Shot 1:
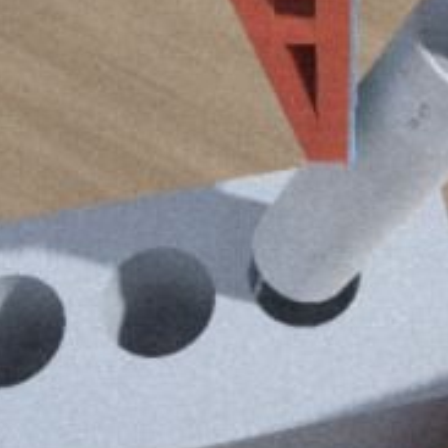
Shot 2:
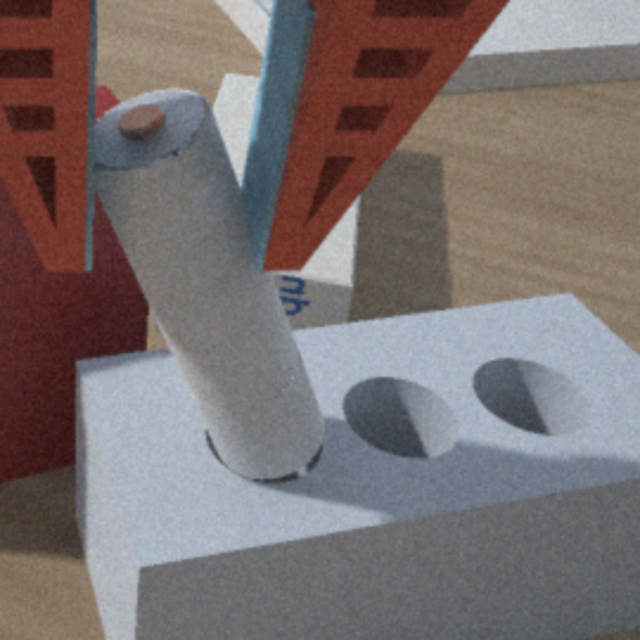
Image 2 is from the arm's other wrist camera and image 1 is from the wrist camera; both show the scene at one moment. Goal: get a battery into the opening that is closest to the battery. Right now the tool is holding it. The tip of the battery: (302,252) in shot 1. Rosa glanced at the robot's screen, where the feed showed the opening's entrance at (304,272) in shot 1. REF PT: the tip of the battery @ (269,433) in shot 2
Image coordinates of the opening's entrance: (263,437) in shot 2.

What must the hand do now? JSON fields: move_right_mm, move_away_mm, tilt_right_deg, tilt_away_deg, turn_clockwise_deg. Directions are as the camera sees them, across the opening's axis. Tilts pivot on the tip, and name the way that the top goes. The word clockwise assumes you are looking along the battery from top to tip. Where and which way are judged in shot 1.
{"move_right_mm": 0.1, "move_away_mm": -1.8, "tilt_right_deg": -22, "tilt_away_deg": -2, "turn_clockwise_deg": 0}
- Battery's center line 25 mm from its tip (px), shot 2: (214,298)
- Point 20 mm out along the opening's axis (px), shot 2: (279,319)
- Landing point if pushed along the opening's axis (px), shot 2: (267,447)
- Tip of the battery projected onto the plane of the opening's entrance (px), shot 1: (302,259)
